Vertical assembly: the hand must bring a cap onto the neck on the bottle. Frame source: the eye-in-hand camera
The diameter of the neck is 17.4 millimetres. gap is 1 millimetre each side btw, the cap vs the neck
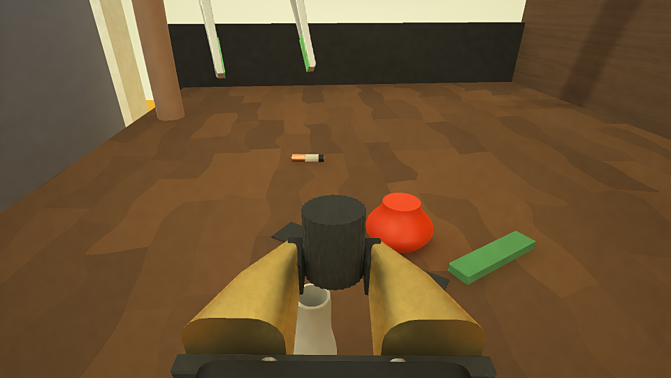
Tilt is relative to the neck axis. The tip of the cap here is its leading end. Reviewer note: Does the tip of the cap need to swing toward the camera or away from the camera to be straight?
The tip needs to swing 3° away from the camera.
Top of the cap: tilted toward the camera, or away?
Away
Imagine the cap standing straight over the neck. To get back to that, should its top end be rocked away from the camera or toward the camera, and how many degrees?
Toward the camera, 3 degrees.
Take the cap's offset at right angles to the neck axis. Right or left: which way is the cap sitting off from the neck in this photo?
right
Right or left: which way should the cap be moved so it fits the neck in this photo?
left
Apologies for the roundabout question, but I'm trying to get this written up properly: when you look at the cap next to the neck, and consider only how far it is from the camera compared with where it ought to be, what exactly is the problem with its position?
It's too close to the camera
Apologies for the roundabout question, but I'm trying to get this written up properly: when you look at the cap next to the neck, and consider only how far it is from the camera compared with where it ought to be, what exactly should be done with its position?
Move it farther from the camera
